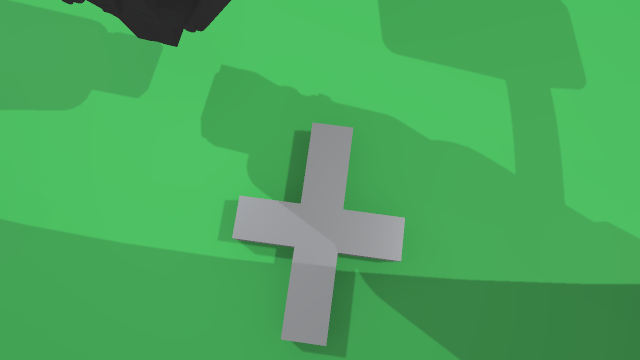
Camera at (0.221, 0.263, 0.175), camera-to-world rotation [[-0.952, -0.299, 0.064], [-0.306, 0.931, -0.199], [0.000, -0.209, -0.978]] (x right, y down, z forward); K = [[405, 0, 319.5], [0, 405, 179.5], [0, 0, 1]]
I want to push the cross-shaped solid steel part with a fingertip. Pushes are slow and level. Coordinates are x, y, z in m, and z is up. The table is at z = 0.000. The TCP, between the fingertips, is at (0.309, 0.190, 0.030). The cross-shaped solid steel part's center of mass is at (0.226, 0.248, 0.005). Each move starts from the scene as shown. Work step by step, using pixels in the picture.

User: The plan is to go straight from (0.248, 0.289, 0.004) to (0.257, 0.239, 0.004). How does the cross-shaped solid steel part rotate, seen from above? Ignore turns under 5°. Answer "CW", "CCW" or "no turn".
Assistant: Center of mass: (319, 229)
Path: (235, 309) to (256, 185)
Looking along the push, its line passes 0.029 m left of the center of mass.
Pushing on the left turns it clockwise.
Answer: CW

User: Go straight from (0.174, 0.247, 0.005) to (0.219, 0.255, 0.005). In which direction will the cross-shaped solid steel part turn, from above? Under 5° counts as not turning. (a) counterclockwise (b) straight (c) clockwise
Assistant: Center of mass: (319, 229)
Path: (440, 264) to (329, 249)
Looking along the push, its line passes 0.008 m left of the center of mass.
Pushing on the left turns it clockwise.
Answer: c

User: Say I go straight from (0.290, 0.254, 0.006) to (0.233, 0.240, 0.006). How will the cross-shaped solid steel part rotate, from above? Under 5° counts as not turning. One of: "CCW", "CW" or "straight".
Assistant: Center of mass: (319, 229)
Path: (169, 195) to (308, 203)
Looking along the push, its line passes 0.010 m left of the center of mass.
Pushing on the left turns it clockwise.
Answer: CW
